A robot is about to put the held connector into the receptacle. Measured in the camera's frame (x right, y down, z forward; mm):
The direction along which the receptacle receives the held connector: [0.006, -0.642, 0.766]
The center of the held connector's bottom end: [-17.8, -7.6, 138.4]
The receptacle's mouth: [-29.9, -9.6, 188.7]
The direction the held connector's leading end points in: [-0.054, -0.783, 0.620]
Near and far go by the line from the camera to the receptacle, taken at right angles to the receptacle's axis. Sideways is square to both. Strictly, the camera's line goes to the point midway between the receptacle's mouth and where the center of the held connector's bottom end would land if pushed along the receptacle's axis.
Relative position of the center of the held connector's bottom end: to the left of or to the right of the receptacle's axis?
right
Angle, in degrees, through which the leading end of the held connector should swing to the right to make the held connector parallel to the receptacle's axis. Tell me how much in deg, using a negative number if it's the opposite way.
6
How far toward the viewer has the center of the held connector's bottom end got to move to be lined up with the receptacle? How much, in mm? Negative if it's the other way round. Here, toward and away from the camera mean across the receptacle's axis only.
-33
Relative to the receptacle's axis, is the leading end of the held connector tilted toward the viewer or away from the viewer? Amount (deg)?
11° toward
